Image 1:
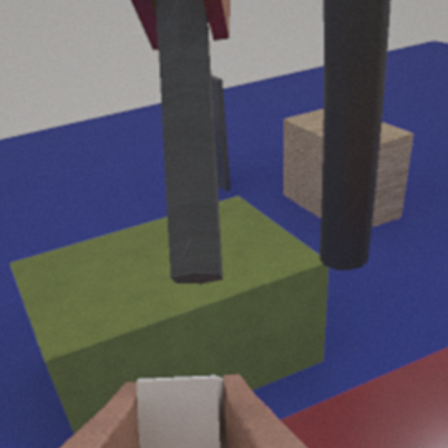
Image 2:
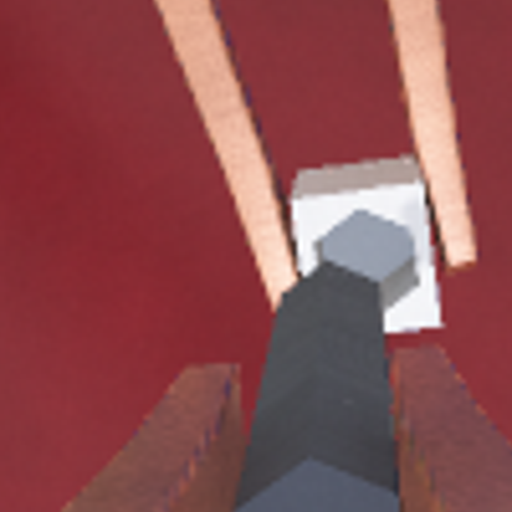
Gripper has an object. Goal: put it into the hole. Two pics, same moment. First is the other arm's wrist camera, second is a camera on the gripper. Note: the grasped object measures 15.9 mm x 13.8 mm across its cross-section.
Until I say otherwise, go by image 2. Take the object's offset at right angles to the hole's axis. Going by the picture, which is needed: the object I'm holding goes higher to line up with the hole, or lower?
higher
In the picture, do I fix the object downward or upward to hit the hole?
Fix it upward in the picture.
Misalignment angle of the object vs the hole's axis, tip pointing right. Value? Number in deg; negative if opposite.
-1
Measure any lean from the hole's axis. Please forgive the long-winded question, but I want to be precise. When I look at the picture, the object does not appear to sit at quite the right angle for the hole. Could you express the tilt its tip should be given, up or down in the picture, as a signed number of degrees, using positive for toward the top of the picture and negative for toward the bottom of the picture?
+2°
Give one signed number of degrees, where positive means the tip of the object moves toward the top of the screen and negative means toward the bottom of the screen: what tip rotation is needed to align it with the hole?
2
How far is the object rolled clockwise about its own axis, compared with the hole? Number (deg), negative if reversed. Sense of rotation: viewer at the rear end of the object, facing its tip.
1
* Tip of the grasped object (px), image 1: (197, 279)
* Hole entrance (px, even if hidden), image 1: (183, 379)
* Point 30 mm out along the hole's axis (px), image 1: (179, 272)
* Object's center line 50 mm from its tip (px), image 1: (187, 104)
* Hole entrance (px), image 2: (366, 264)
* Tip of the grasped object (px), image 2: (333, 315)
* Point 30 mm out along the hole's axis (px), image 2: (366, 309)
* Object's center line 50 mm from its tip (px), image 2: (328, 412)
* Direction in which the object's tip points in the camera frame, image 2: [-0.03, -0.20, 0.98]
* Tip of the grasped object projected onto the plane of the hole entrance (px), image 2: (336, 272)
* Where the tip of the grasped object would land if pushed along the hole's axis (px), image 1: (201, 378)
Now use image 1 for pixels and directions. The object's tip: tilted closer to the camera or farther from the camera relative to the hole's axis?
Farther
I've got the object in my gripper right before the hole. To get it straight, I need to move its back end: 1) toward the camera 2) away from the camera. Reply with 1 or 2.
2
